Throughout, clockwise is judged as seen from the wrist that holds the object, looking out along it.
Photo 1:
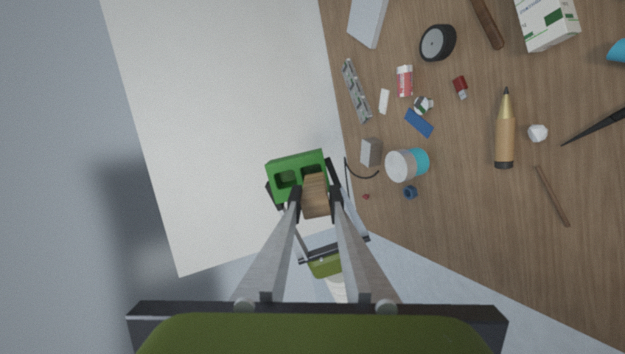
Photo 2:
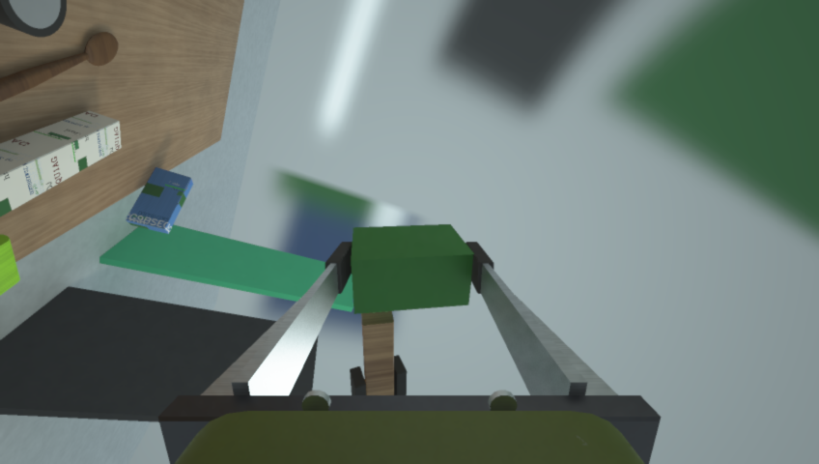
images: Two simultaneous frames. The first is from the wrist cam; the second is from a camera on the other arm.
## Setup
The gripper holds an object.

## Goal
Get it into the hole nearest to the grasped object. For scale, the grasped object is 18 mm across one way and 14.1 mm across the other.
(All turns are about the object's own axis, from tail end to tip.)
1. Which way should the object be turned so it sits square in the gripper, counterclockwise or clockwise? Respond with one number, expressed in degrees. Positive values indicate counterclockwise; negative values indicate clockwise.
-12
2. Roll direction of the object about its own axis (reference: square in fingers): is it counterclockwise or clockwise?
Counterclockwise
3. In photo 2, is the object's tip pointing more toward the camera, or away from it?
Toward
